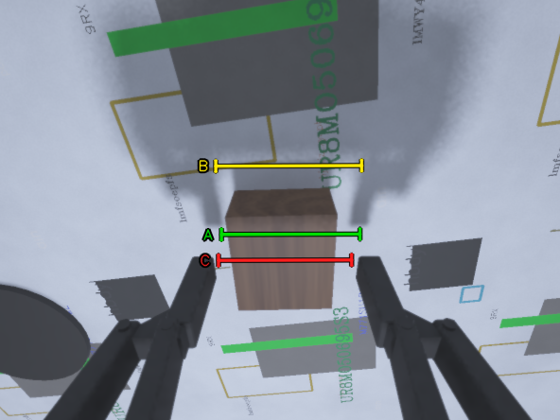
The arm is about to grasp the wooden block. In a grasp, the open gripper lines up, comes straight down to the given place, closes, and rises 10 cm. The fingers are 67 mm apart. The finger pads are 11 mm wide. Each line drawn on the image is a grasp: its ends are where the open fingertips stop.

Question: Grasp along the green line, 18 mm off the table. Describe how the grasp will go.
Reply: It's held firmly, and lifts cleanly.
